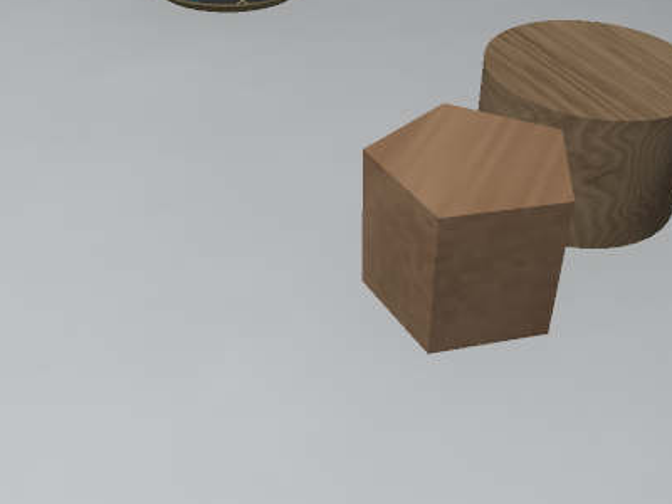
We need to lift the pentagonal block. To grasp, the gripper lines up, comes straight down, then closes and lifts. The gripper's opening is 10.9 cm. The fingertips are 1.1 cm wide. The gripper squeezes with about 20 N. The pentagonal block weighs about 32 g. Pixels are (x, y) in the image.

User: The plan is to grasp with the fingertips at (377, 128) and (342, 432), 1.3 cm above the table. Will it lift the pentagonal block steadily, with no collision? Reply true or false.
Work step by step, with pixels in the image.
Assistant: Way in: clear.
The fingers overlap it by 2.5 cm from their tips.
They meet a corner or a slope.
That's too steep for friction to hold.
Answer: false
